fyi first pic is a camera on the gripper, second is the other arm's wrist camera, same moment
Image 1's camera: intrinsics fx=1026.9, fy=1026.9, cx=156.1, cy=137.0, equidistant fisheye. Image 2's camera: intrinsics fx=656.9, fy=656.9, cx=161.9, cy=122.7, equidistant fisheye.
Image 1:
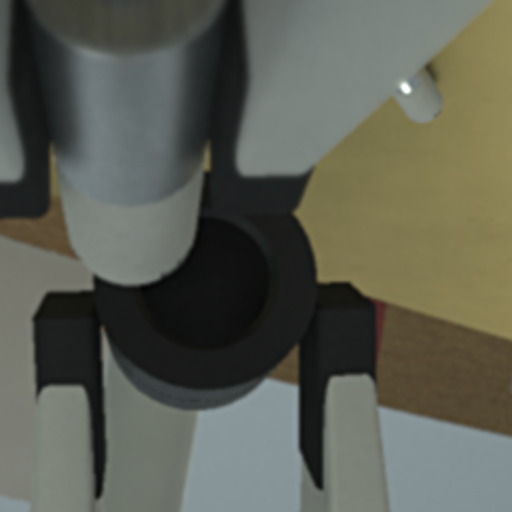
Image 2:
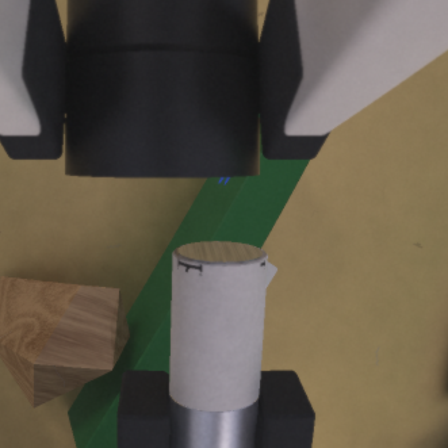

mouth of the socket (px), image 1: [205, 277]
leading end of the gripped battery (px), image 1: [131, 224]
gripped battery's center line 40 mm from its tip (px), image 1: [127, 41]
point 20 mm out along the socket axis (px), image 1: [214, 238]
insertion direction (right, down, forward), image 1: [0.00, 0.34, 0.94]
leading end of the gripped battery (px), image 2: [220, 251]
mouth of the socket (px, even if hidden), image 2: [162, 174]
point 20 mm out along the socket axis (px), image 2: [162, 311]
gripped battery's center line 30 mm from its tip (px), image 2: [212, 426]
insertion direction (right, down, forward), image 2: [0.00, -1.00, 0.05]
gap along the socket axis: 1.17 cm
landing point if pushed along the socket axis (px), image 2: [220, 173]
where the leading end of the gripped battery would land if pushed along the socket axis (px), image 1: [133, 248]
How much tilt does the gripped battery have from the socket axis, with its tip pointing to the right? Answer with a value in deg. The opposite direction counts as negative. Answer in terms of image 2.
1.4
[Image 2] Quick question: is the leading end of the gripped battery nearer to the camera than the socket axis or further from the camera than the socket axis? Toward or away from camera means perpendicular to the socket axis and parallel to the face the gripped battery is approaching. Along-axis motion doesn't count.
further
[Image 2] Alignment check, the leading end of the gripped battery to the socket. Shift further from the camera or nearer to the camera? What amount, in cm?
nearer, 0.43 cm
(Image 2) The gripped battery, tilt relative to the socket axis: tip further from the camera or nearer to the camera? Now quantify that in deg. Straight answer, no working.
nearer, 5.7°
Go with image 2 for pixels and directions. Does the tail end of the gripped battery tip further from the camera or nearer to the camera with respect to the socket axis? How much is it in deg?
further, 5.7°
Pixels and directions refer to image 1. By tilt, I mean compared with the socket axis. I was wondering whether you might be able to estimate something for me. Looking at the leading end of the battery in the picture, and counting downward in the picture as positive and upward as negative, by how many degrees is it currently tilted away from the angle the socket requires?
+5.8°
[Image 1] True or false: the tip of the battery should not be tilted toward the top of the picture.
False
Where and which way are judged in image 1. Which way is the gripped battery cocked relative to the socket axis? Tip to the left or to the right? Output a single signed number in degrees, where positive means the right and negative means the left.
-0.9
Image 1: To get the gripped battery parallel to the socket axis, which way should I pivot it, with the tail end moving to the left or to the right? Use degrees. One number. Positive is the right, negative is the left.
-0.9
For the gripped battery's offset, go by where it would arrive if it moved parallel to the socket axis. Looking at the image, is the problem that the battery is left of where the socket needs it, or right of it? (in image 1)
It's left of it.
